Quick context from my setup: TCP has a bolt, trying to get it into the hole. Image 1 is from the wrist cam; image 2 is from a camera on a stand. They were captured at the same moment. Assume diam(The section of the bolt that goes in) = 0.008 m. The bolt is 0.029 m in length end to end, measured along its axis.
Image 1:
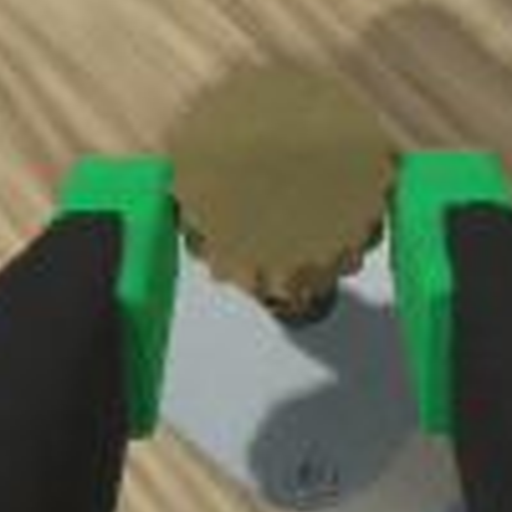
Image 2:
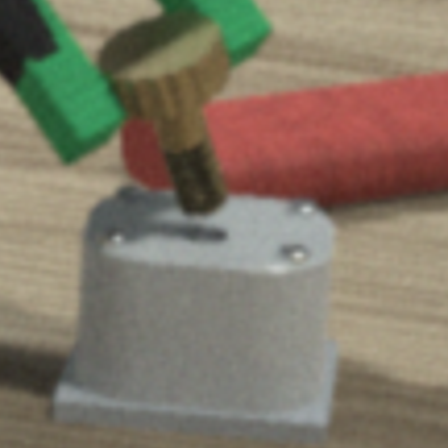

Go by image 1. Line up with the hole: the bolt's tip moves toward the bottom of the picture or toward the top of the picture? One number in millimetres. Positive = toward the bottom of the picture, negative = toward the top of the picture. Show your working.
Tip at [283, 277], hole at [301, 291]
Gap along the axis ≈ 4.8 mm
Pushed straight in, it lands at [301, 290]
Its miss has a component of 0.6 px toward the top of the picture
Scale that way ≈ 9.24 px/mm
Offset = 0.6 / 9.24 = 0.1 mm
Final answer: 0.1

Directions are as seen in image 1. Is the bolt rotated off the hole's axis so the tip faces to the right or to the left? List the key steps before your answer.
Tip at [283, 277]
20 mm back along its center line: [281, 203]
If it were straight, that would be at [199, 214]
The difference has a component of 77.0 px to the right
At about 10.43 px/mm, that's 77.0 / 10.43 = 7.4 mm
Its back end leans asin(7.4 / 20) = 22° that way, so its tip points to the left
Final answer: Left
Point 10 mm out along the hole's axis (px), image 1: [263, 263]
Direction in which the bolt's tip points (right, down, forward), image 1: [0.02, 0.41, 0.91]
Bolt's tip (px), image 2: [204, 204]
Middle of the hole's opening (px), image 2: [202, 234]
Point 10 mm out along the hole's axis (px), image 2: [206, 172]
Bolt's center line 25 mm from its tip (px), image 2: [163, 67]
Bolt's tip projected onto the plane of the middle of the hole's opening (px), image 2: [202, 234]
